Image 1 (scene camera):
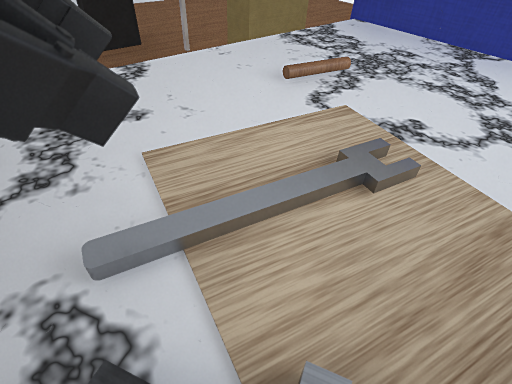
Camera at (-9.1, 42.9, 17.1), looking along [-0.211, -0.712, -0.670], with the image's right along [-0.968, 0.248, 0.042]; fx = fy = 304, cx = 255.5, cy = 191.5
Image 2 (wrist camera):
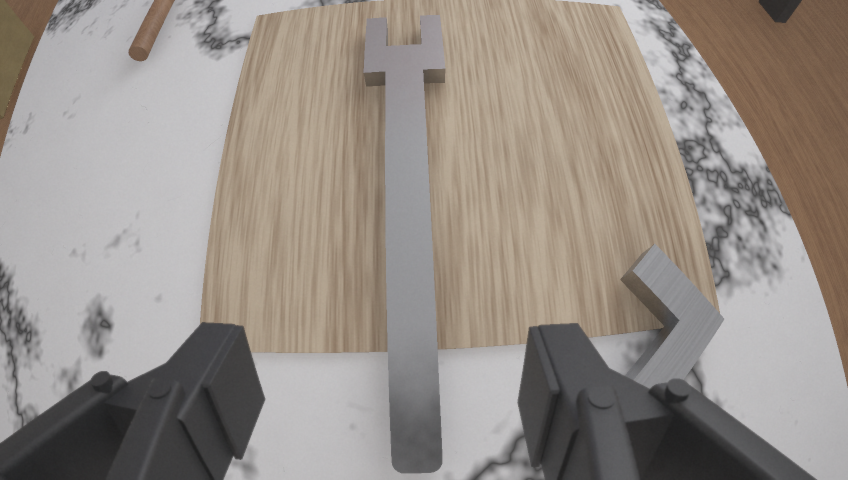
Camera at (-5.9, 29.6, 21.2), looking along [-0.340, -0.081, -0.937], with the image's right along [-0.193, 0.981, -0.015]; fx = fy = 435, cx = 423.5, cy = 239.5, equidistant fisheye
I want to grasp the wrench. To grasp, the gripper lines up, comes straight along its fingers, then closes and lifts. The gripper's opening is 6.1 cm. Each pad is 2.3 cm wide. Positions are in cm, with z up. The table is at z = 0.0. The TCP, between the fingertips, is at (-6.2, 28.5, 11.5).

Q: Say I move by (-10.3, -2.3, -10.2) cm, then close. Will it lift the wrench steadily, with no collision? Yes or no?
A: Yes

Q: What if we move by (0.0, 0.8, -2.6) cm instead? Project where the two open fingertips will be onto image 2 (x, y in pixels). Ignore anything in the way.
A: (316, 378) and (532, 377)

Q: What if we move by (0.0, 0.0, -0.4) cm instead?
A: (261, 365) and (519, 367)

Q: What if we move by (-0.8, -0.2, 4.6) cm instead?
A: (141, 275) and (587, 275)

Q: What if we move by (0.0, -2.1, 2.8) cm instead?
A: (113, 318) and (428, 332)
